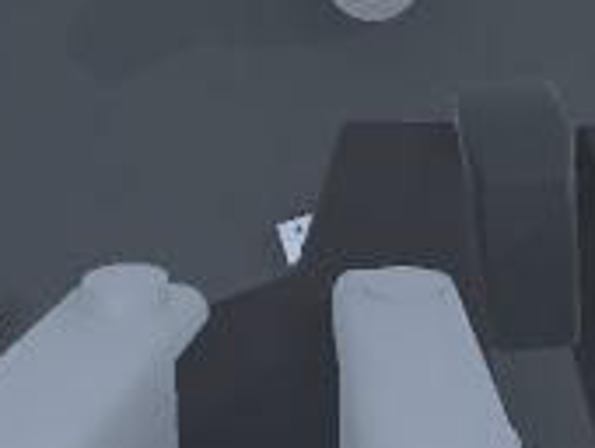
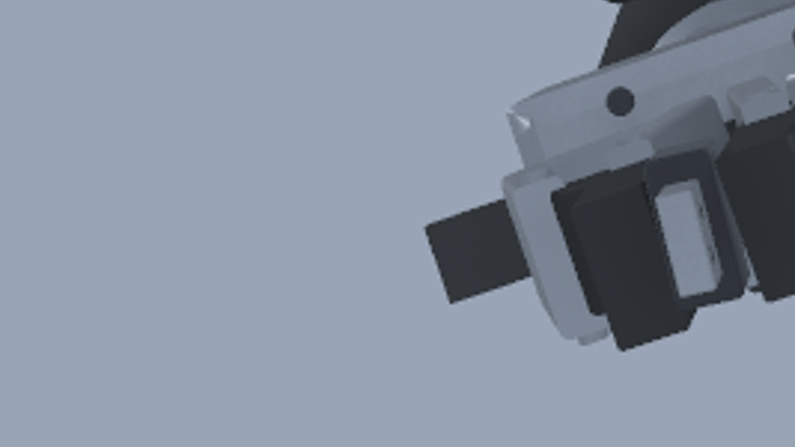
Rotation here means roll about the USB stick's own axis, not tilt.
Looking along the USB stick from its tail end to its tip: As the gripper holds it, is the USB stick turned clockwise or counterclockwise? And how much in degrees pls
counterclockwise, 5.5°

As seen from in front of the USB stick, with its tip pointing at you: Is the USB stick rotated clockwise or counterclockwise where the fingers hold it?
clockwise

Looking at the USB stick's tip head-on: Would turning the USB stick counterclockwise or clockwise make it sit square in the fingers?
counterclockwise

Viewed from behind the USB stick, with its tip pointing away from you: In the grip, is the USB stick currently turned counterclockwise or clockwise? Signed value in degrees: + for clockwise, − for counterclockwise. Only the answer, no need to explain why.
-5.5
